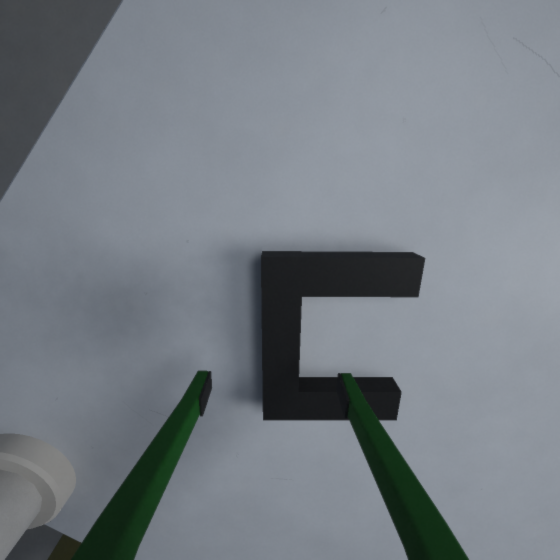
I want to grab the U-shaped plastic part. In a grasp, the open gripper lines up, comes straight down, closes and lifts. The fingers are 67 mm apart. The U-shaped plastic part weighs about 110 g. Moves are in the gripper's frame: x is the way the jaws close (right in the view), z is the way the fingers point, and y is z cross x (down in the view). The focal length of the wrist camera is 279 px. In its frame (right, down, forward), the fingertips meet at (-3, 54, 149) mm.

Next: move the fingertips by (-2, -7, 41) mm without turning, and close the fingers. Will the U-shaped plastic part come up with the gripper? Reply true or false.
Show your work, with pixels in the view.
Open fingertips: (221, 329) and (322, 331)
Their height above the table: 19 mm
Way in: clear.
Between the pads: nothing. They close 2 mm short of it.
Answer: false

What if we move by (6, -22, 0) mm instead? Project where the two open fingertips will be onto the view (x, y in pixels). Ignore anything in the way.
(221, 344) and (351, 346)

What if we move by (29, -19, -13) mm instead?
(265, 364) and (406, 367)

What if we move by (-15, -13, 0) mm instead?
(181, 357) and (310, 359)

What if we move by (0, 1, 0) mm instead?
(212, 381) and (336, 383)
